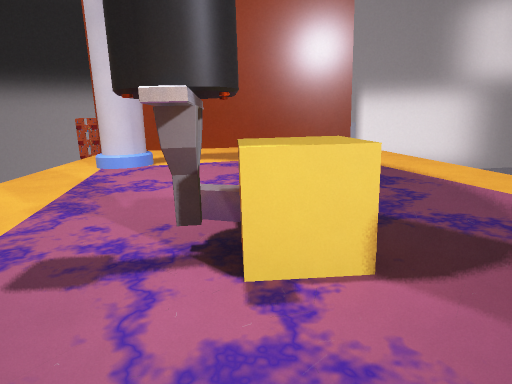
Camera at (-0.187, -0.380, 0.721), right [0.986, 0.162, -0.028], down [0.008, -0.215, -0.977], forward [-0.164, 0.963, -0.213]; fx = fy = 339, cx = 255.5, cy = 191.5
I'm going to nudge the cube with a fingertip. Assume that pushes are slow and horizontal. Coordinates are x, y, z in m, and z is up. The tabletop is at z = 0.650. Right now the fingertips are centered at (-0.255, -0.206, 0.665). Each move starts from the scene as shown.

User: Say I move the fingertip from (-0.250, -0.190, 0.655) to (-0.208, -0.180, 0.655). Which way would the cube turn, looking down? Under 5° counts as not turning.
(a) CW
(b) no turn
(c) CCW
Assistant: a

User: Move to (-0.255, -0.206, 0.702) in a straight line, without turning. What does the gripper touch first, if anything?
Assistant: Nothing

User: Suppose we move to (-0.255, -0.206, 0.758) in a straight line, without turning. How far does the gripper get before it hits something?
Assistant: All the way

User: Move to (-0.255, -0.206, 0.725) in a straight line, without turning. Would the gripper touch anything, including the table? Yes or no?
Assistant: No

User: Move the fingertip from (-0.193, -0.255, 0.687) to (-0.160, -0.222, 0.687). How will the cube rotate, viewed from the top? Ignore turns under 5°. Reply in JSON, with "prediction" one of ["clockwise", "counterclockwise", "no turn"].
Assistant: {"prediction": "counterclockwise"}

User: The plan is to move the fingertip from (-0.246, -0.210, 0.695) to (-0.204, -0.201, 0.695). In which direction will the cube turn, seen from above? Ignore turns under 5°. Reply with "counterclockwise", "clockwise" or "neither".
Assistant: clockwise

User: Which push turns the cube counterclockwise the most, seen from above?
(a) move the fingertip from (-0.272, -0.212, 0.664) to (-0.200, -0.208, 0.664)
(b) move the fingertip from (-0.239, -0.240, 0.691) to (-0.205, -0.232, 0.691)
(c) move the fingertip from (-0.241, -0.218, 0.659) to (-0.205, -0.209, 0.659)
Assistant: (b)
